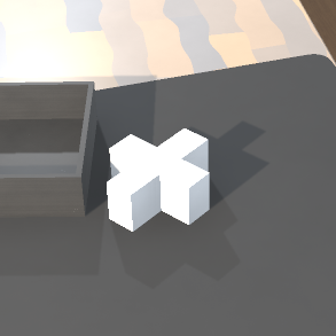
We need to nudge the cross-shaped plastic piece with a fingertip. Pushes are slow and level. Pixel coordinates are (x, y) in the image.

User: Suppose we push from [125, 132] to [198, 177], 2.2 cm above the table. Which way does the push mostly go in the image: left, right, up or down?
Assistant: right

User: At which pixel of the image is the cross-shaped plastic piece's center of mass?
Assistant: [159, 178]

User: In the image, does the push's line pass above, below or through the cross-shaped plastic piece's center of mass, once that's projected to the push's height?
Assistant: Above it

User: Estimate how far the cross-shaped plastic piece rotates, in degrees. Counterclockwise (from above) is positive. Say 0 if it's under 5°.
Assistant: -34
